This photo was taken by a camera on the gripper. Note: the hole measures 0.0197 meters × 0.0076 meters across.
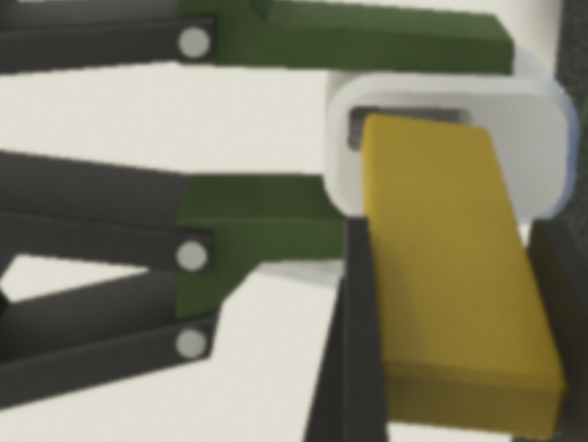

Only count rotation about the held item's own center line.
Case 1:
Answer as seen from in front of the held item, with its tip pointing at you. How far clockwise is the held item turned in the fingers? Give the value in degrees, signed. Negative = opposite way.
-6

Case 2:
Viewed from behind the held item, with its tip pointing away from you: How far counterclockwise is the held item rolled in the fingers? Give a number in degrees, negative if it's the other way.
-6

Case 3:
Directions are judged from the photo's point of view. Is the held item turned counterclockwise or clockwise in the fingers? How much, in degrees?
6° clockwise

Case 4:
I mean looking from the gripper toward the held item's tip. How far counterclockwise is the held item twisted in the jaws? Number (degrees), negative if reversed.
-6
